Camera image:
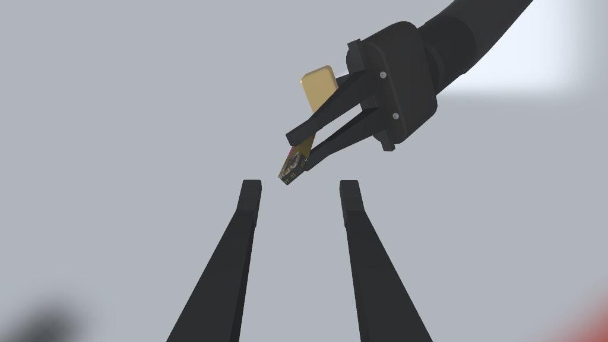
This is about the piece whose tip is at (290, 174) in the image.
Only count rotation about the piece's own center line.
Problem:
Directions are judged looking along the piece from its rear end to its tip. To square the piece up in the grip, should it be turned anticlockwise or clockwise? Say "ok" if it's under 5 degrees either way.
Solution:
Anticlockwise

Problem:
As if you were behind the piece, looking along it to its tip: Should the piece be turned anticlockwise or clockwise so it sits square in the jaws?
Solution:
Anticlockwise

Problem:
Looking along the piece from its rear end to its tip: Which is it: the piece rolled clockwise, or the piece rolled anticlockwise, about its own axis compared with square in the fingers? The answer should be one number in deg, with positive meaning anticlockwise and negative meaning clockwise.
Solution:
-21
